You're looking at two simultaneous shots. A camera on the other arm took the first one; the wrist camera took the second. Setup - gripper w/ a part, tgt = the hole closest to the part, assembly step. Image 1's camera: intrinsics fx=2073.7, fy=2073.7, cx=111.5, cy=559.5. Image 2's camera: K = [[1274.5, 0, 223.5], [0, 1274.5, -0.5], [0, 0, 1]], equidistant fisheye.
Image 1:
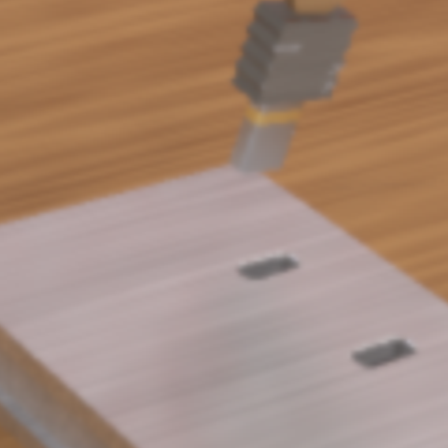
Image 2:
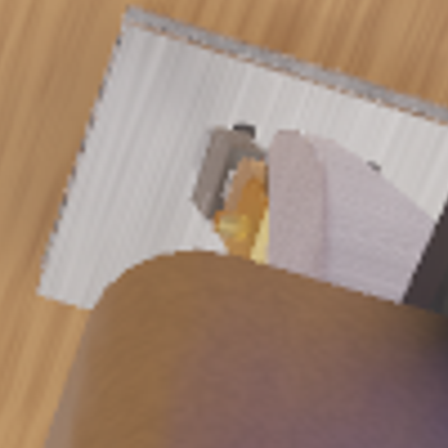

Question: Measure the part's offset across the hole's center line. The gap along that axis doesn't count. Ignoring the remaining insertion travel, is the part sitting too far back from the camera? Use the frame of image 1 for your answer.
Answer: Yes.

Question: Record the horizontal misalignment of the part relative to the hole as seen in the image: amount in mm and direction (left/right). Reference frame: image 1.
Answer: 4 mm left

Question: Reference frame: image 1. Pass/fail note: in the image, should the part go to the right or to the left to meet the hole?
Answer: To the right

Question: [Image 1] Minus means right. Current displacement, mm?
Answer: 4 mm

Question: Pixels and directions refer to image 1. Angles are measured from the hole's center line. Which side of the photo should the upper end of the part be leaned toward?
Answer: The left.

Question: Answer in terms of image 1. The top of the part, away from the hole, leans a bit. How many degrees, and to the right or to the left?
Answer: 11° to the right
